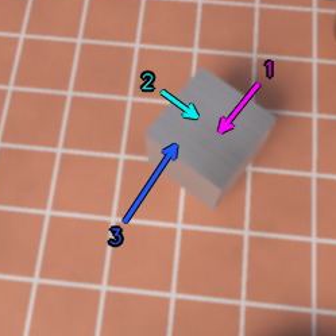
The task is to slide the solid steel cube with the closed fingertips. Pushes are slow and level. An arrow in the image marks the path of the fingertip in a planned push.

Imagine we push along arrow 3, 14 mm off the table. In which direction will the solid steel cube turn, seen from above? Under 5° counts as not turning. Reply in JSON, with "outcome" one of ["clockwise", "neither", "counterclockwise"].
{"outcome": "clockwise"}
